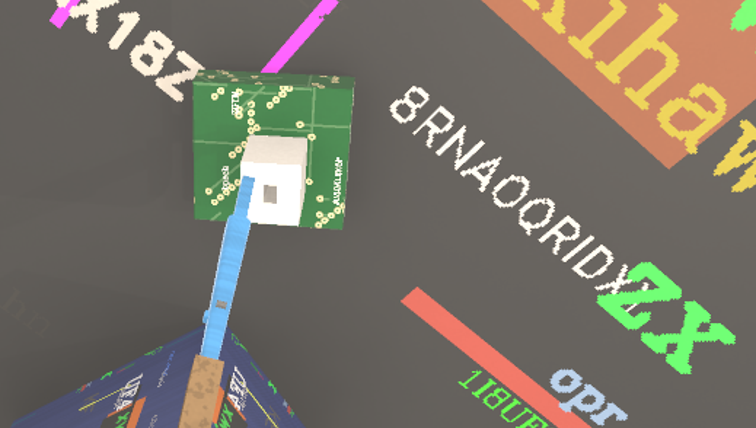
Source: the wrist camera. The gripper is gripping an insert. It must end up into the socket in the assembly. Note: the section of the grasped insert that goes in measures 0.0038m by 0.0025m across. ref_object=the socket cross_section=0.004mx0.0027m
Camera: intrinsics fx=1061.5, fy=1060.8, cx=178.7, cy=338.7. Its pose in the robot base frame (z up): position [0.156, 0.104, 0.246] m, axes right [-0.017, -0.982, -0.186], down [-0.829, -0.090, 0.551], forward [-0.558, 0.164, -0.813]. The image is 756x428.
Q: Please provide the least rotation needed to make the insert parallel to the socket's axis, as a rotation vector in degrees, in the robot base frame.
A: [1, 16, 0]

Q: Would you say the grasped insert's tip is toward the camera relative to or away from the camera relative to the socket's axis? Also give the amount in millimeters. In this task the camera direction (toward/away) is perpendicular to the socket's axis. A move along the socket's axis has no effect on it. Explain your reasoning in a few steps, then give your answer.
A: Tip at x=247, y=183, socket at x=270, y=194
Gap along the axis ≈ 1.3 mm
Pushed straight in, it lands at x=248, y=180
Its miss has a component of 7.6 px toward the camera
Scale that way ≈ 4.49 px/mm
Offset = 7.6 / 4.49 = 1.7 mm
=> toward, 1.7 mm

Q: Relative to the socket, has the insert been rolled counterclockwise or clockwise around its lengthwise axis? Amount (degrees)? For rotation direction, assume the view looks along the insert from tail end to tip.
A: clockwise, 13°

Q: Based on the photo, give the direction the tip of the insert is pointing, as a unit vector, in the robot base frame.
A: [0.27, -0.01, -0.96]

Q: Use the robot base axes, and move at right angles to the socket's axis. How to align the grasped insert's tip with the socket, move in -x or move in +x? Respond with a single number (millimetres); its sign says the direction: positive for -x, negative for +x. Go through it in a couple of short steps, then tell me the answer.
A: Move right ≈ 5.0 mm, along [-0.23, -0.97, 0.00]
Move away from the camera ≈ 1.7 mm, along [-0.97, 0.23, 0.00]
x: 5.0 × -0.23 + 1.7 × -0.97 = -2.8 mm
=> +2.8

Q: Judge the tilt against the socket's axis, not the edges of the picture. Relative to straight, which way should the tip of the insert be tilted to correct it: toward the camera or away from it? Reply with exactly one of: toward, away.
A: away

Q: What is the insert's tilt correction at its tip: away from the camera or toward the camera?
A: The tip needs 15° away from the camera.

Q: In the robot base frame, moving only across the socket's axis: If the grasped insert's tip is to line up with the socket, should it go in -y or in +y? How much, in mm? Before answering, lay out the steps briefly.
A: Move right ≈ 5.0 mm, along [-0.23, -0.97, 0.00]
Move away from the camera ≈ 1.7 mm, along [-0.97, 0.23, 0.00]
y: 5.0 × -0.97 + 1.7 × 0.23 = -4.5 mm
=> -y, 4.5 mm

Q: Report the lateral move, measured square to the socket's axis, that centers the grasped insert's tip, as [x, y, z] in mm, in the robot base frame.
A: [-2.8, -4.5, 0.0]

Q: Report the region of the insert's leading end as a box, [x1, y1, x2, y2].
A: [239, 174, 255, 191]

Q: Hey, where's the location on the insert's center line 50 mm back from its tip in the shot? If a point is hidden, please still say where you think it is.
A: x=204, y=377

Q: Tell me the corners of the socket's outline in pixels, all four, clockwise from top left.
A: x=263, y=184, x=277, y=185, x=276, y=203, x=263, y=202

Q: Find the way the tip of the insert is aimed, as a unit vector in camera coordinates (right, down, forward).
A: [0.18, -0.75, 0.63]

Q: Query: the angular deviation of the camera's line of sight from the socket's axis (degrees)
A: 27°

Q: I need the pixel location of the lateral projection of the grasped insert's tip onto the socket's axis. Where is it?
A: x=269, y=197

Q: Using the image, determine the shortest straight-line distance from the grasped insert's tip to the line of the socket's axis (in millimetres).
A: 5.3 mm

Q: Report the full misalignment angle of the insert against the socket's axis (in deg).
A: 16°
